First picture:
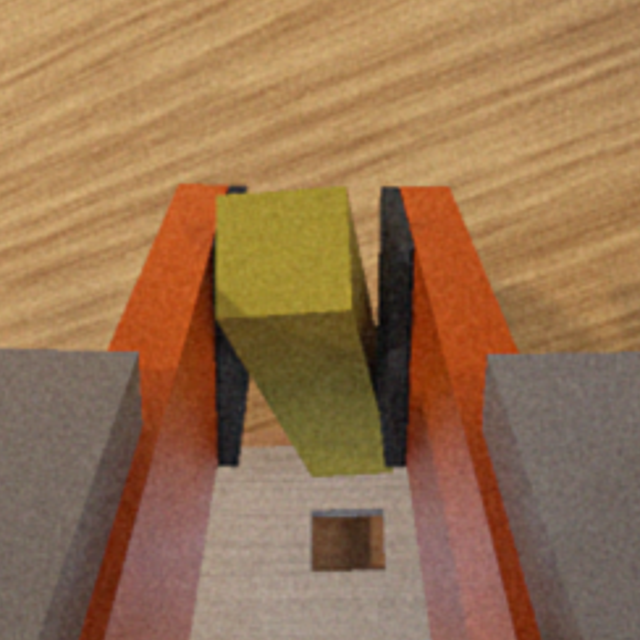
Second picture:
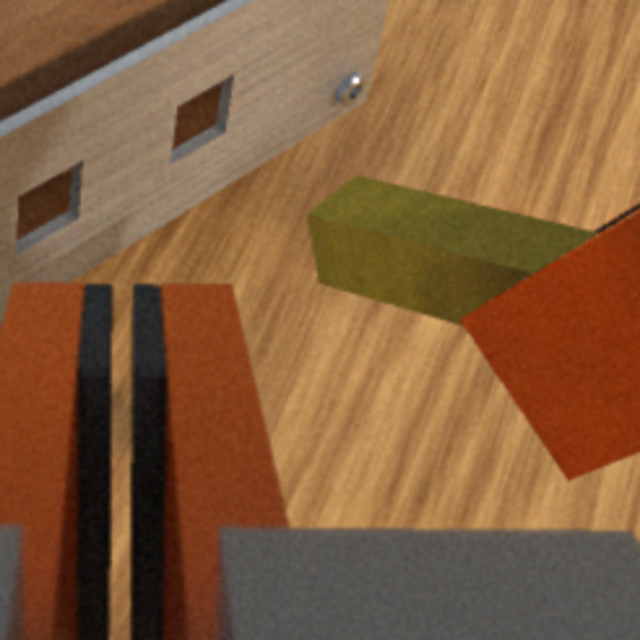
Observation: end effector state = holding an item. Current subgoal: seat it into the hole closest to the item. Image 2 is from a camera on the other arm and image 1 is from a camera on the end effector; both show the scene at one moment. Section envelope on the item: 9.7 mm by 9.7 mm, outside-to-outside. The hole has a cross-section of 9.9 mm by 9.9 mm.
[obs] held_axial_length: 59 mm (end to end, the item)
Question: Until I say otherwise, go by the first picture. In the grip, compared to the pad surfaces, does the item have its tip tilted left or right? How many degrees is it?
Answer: right, 7°
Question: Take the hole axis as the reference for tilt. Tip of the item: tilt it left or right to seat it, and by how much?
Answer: Left by 5°
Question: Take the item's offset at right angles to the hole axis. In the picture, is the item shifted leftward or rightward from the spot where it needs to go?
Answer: It's shifted rightward.
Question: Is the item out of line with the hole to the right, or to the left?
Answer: right
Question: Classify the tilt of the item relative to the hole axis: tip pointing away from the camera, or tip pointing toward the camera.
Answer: away
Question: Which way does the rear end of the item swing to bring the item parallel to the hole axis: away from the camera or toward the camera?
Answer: away
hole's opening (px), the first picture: (347,539)
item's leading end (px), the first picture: (351,436)
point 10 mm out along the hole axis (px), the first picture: (346,499)
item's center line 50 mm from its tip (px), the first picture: (297,291)
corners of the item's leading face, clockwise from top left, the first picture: (309,399), (390,394), (394,473), (312,477)
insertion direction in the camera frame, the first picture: [0.04, 0.76, 0.65]
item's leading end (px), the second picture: (337,229)
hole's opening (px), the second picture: (202,119)
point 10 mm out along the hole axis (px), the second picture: (258,162)
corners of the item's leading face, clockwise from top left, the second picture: (306,213), (356,175), (367,244), (318,283)
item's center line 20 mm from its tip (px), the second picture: (480,267)
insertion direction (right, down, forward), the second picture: [-0.67, -0.57, 0.48]
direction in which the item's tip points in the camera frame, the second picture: [-0.70, -0.22, 0.68]
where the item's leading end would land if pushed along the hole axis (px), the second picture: (198,121)
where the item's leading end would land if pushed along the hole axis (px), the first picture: (353,539)
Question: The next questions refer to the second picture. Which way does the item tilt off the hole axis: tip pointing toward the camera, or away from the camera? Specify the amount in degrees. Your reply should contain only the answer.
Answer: away, 15°
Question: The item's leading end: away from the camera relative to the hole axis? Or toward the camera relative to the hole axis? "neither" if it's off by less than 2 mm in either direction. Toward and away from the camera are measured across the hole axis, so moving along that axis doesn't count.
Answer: neither
